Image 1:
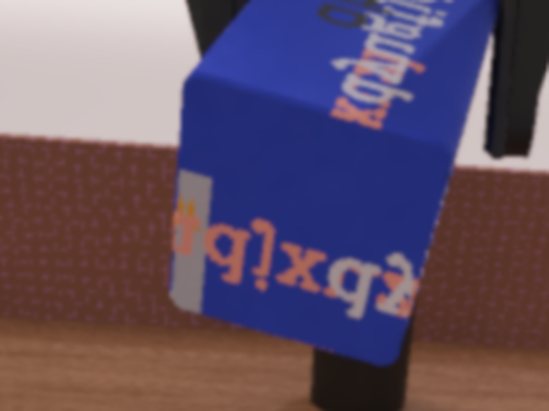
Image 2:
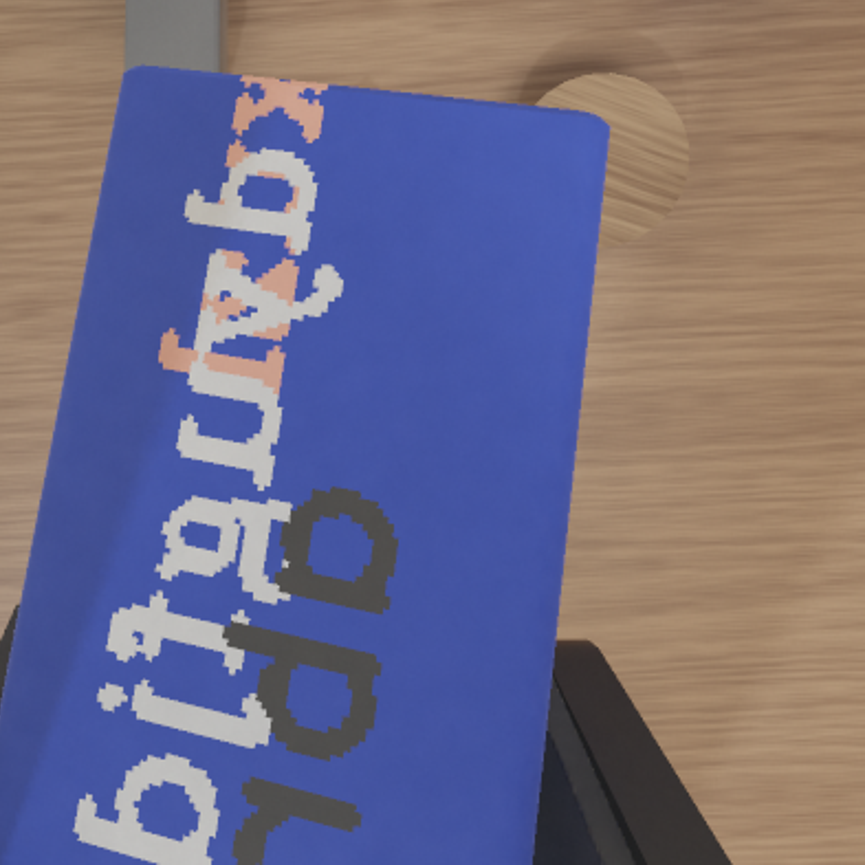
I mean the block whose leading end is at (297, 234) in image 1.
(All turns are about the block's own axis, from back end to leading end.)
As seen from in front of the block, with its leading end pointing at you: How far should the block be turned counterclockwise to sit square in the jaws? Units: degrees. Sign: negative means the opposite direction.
10
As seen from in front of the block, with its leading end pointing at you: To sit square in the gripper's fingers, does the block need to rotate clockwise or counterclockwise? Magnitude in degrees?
Counterclockwise, 10°
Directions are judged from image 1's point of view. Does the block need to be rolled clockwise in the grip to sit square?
No
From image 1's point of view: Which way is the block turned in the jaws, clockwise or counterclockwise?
Clockwise
